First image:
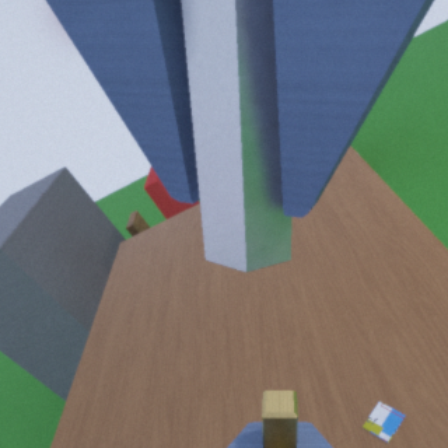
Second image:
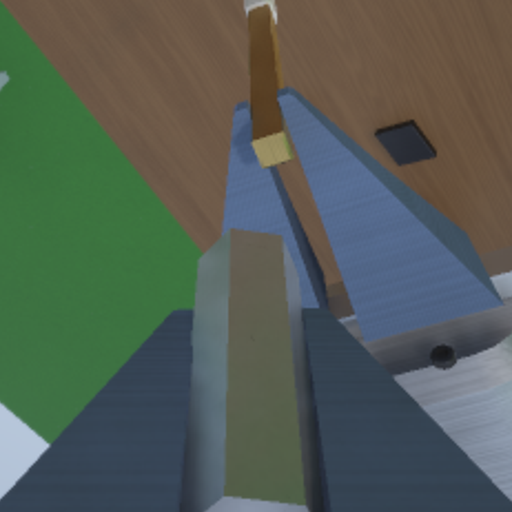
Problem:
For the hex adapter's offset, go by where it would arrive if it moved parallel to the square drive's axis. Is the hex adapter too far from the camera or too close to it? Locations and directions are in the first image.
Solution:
Too far from the camera, by 1.6 mm.
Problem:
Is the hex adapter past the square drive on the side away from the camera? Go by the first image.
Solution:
Yes
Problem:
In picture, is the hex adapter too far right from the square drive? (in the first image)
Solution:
No
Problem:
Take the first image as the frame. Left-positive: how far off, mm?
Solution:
4.5 mm
